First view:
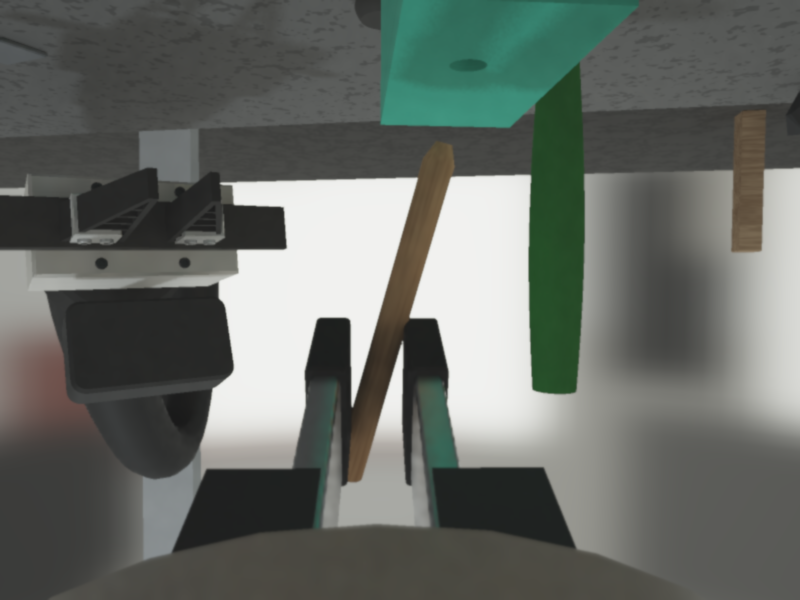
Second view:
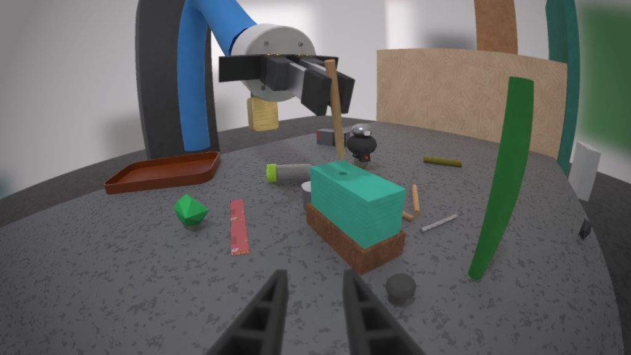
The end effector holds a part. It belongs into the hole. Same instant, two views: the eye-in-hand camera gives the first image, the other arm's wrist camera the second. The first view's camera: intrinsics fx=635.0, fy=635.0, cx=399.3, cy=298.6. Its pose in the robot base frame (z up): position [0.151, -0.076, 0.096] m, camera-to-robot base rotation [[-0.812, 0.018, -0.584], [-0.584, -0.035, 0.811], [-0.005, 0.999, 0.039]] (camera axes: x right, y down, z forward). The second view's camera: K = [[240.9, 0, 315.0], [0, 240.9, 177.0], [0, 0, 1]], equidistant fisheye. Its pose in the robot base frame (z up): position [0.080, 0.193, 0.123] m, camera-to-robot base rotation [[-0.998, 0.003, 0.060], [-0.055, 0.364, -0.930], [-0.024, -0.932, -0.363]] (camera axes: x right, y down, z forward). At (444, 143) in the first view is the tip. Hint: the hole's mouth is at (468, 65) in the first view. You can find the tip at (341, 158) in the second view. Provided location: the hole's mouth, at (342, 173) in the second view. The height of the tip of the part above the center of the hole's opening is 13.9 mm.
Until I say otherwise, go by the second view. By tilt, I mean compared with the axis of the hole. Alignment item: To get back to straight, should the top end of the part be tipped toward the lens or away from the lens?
The top end should be tipped 18° away from the lens.
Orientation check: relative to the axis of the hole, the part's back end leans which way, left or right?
Left
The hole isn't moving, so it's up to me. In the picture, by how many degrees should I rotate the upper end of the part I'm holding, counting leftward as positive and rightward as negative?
-5°
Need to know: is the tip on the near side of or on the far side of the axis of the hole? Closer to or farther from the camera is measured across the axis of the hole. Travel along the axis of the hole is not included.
Near side
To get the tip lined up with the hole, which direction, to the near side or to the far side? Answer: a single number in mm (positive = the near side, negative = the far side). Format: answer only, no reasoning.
-5
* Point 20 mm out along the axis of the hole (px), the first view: (467, 172)
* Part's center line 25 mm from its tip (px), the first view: (408, 265)
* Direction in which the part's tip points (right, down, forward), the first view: [0.27, -0.94, -0.22]
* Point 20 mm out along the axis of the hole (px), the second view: (343, 148)
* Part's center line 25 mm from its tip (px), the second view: (338, 129)
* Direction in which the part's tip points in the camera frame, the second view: [0.15, 0.77, 0.62]
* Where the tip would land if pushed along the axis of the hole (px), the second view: (341, 175)
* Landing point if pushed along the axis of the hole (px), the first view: (444, 70)
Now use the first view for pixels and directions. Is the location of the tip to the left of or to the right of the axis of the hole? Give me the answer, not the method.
Left
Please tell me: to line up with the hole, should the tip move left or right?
Right
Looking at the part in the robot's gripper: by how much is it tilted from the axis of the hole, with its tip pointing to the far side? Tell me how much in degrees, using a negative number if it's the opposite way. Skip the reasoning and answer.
-10
